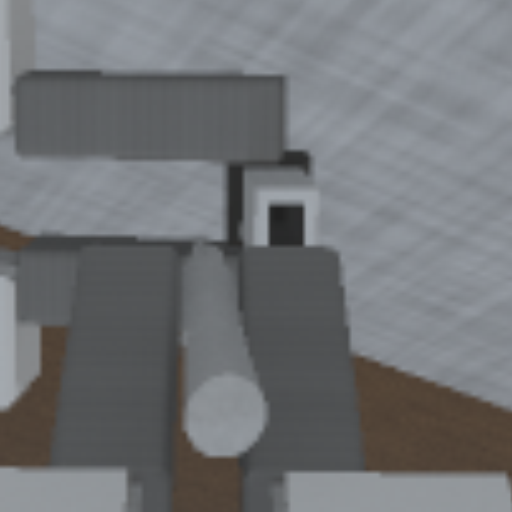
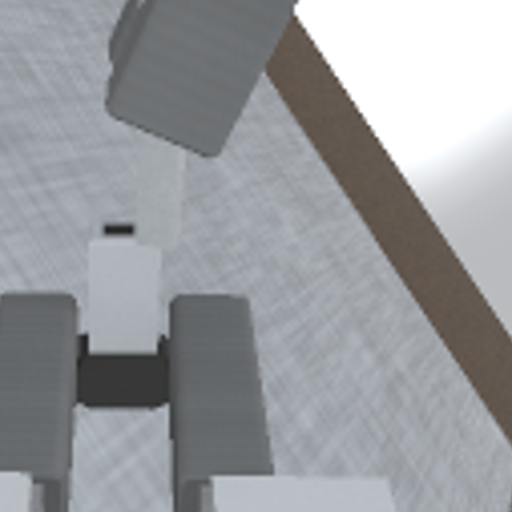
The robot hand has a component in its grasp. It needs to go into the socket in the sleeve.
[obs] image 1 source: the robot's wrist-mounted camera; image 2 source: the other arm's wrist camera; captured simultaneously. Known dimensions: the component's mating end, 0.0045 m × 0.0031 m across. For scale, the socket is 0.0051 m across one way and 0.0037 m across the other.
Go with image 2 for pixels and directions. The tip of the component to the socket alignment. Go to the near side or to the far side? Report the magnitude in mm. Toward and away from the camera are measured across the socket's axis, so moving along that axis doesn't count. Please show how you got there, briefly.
Image 2: tip at (157, 242), socket at (124, 230)
Image 1: tip at (201, 260), socket at (286, 225)
Let g be the gap along the axis, d the offset away from image 2's camera, and s the offset to the right in image 2
s ≈ 4.0 mm
In image 2 it looks -1.4 mm out along the axis: 0.94 g + 0.35 d - 0.01 s = -1.4
In image 1 it looks -10.6 mm across the axis (right is positive): 0.81 d - 0.59 s = -10.6
Solving: g = 2.3 mm, d = -10.2 mm
Answer: far side, 10.2 mm
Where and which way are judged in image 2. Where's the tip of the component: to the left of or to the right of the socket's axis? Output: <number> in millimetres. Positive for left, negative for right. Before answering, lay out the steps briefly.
Tip at (157, 242), socket at (124, 230)
Gap along the axis ≈ 2.3 mm
Pushed straight in, it lands at (157, 261)
Its miss has a component of 33.1 px right
Scale that way ≈ 8.25 px/mm
Offset = 33.1 / 8.25 = 4.0 mm
Answer: -4.0
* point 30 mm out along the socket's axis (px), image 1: (326, 281)
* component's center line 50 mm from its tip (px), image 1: (222, 399)
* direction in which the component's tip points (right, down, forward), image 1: [-0.02, -0.25, 0.97]
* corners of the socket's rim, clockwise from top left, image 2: (104, 224), (144, 225), (145, 235), (104, 235)
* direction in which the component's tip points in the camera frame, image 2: [-0.03, 0.88, 0.48]
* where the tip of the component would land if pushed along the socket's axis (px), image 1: (200, 256)
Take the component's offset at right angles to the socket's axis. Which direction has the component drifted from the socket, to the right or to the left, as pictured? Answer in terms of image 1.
It has drifted to the left.
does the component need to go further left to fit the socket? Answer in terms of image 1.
no
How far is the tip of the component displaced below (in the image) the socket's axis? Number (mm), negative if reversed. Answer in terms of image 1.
3.8
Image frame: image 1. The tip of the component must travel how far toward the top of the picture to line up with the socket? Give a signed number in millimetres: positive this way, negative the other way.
3.8
